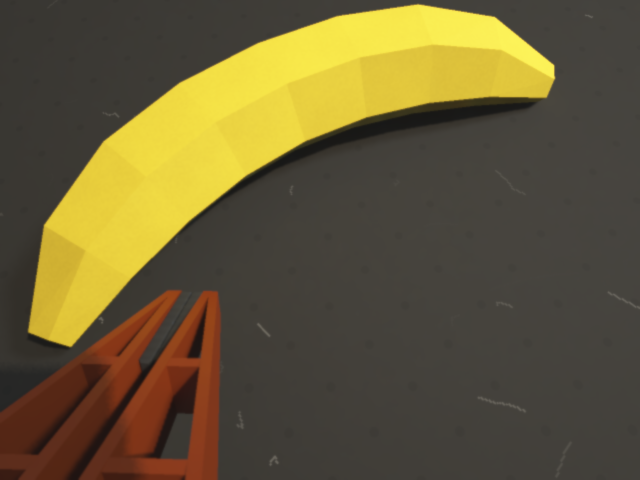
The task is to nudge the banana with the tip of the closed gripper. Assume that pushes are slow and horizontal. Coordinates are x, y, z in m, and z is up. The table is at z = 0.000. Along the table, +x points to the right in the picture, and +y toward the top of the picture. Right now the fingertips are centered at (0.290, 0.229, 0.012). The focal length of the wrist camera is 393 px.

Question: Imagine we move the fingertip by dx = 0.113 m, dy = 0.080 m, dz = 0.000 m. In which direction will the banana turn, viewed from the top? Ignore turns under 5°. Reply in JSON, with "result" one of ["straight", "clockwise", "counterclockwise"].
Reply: {"result": "straight"}

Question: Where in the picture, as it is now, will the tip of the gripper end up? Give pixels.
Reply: (596, 40)

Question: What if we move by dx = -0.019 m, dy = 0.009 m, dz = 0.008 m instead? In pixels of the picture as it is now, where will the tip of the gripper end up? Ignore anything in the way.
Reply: (102, 252)

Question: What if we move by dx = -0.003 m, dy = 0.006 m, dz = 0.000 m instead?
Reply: (184, 278)
